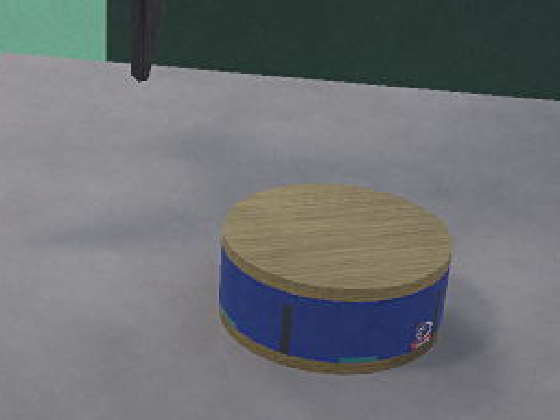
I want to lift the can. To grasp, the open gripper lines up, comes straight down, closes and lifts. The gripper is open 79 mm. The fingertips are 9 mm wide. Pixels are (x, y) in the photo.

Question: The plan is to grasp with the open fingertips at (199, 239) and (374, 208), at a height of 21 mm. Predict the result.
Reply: It slips out as the fingers close.
